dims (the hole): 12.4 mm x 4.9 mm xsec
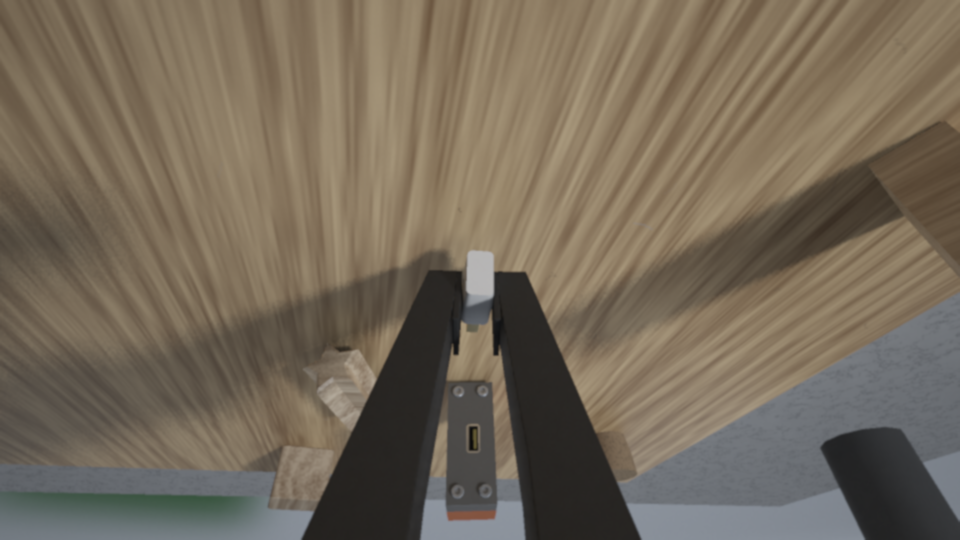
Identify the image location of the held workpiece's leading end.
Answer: [472, 318]
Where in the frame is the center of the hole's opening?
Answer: [473, 438]
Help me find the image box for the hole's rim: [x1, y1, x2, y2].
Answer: [468, 425, 478, 451]
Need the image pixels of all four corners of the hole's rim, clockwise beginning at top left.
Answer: [468, 426], [477, 425], [478, 450], [468, 451]
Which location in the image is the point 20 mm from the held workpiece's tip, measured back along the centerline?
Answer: [477, 289]
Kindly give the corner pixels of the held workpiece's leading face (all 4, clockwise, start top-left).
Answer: [466, 303], [478, 304], [478, 333], [465, 332]
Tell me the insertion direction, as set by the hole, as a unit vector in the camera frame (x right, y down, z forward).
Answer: [-0.02, 0.63, 0.78]
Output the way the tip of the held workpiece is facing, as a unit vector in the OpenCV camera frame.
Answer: [-0.11, 0.56, 0.82]
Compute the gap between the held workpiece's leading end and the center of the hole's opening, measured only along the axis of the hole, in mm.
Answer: 86.3
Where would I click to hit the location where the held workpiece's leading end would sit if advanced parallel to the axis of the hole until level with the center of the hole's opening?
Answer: [472, 409]
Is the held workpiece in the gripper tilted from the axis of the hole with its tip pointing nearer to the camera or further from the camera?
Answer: Further
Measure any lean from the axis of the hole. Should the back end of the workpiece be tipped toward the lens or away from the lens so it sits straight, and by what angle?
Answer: Away from the lens, 4.8°
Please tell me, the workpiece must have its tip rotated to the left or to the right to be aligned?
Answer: To the right.
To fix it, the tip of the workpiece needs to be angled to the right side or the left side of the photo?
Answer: It needs to be angled to the right side.
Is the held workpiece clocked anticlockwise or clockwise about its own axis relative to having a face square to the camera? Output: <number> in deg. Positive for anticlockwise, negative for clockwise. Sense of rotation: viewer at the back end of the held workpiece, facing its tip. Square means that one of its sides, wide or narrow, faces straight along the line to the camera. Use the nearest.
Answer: 7.4
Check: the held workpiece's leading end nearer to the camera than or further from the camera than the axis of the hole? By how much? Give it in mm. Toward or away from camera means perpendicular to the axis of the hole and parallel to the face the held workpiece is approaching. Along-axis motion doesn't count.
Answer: 14.9 mm further
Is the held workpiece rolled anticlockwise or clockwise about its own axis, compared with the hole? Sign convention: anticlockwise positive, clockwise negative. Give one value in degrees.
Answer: -1.8
